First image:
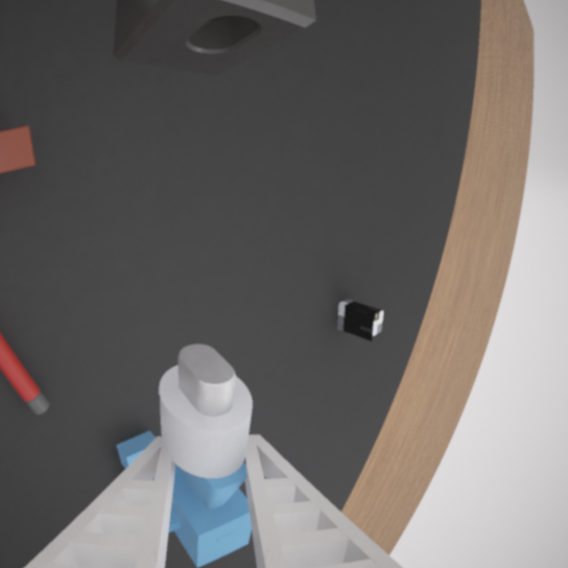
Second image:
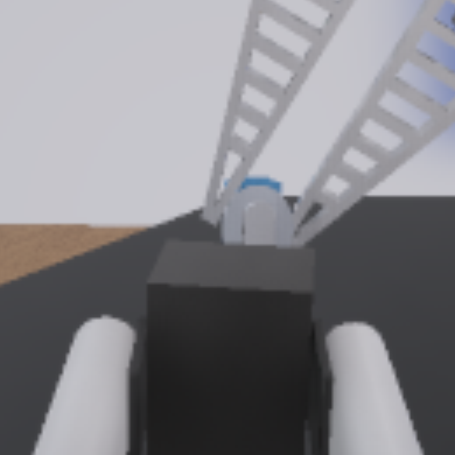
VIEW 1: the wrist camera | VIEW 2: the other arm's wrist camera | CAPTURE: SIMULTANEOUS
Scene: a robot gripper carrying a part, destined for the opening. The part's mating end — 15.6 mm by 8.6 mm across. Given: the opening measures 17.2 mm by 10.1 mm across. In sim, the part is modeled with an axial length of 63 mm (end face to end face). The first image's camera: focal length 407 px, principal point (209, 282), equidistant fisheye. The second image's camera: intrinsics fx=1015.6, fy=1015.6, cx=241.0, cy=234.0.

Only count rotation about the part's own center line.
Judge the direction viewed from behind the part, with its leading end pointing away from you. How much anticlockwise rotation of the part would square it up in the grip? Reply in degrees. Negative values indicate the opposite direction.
28.8

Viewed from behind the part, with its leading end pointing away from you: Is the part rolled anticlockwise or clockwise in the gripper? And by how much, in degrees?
clockwise, 28.8°

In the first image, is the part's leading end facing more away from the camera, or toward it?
toward
